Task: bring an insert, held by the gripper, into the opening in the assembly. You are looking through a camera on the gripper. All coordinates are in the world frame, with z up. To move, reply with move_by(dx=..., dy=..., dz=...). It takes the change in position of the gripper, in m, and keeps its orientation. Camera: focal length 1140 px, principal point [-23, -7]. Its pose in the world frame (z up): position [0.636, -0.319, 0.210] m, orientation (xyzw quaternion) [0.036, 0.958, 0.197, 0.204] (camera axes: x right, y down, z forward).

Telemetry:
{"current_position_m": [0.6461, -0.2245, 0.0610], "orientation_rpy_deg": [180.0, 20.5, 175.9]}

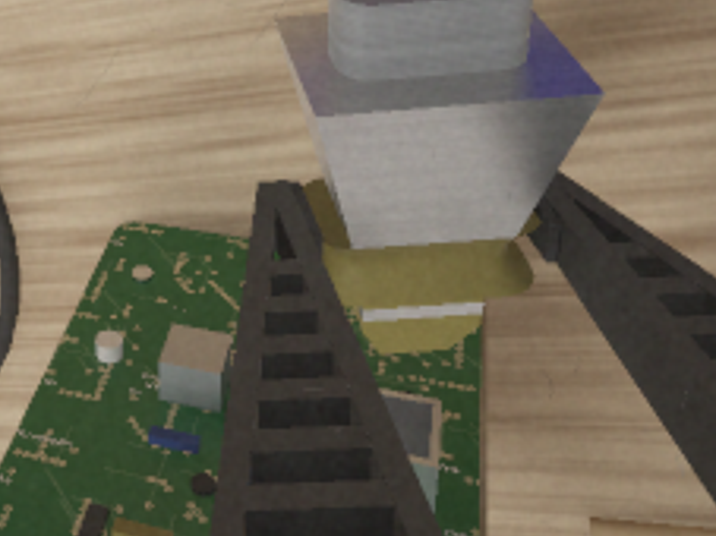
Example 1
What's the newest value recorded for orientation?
[180.0, 20.5, 175.9]
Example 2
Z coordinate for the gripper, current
0.0610
